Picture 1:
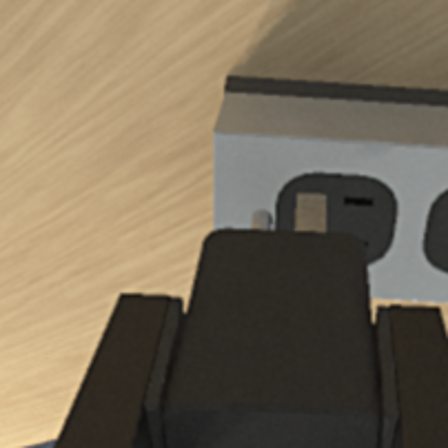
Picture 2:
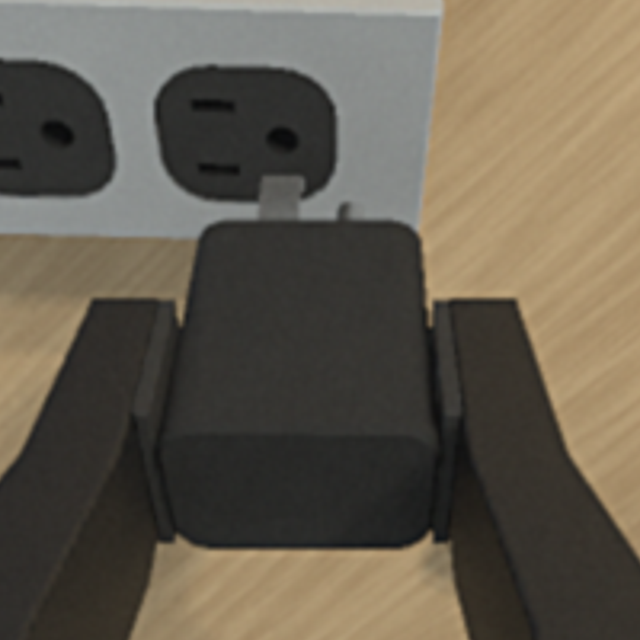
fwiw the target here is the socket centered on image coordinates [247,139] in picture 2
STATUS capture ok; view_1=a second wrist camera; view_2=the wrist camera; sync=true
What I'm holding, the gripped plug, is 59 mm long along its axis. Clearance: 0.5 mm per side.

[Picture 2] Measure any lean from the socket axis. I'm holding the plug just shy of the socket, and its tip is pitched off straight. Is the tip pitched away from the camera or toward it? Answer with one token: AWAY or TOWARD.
AWAY

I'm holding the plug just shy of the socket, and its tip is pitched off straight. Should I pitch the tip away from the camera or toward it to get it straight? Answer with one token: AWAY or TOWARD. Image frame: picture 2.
TOWARD

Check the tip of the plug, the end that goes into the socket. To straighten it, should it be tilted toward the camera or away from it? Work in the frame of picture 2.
Toward the camera

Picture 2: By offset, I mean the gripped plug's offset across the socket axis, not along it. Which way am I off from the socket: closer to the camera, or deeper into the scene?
Deeper into the scene.

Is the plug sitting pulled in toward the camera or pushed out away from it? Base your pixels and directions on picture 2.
Pushed out away from the camera, 5.8 mm.

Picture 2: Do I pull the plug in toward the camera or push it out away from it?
Pull it in toward the camera, 5.8 mm.

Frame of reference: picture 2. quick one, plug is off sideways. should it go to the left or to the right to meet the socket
to the left

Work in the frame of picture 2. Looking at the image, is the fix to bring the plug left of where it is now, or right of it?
The fix is to bring it left.
